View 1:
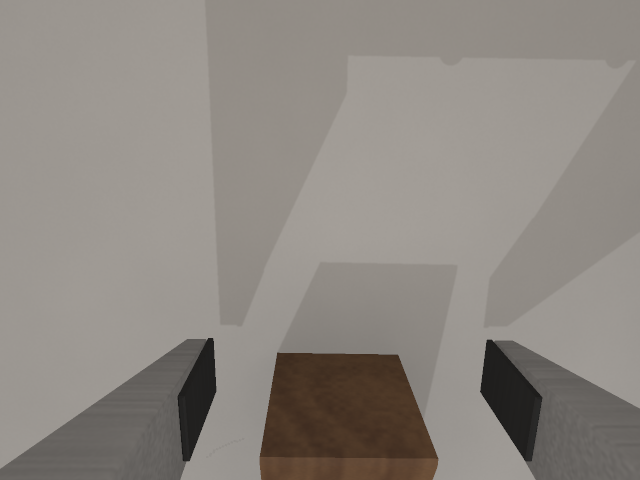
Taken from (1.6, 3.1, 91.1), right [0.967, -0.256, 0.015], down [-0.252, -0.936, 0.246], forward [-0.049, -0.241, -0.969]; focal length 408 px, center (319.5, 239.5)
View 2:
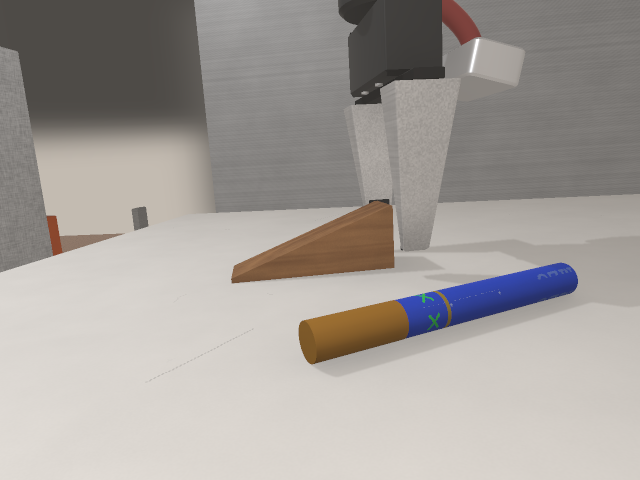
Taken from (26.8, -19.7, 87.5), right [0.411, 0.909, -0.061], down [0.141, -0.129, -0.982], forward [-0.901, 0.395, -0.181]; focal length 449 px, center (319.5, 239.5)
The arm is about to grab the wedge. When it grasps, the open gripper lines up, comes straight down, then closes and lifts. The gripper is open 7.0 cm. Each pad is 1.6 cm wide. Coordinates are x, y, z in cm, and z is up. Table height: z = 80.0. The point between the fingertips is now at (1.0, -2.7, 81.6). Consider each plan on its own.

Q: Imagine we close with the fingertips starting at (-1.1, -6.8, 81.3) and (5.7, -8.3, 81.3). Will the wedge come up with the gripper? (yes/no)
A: no

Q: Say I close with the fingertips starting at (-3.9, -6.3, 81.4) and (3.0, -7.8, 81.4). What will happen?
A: It's held firmly, and lifts cleanly.

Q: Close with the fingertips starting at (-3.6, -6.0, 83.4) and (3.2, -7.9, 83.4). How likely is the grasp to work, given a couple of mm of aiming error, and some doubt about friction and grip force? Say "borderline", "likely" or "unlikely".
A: unlikely

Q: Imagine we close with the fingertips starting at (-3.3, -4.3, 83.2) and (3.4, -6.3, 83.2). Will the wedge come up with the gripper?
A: Yes.

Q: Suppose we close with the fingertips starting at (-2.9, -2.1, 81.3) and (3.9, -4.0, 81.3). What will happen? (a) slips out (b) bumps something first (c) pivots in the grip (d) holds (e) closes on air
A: d

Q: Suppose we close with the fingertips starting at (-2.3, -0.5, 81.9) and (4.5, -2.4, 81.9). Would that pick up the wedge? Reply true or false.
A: false

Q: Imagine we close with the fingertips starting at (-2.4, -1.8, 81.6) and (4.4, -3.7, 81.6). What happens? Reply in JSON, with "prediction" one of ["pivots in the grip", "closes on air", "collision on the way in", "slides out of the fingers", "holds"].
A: {"prediction": "holds"}

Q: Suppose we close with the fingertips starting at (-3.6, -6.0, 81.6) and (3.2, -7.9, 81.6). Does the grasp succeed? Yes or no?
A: Yes
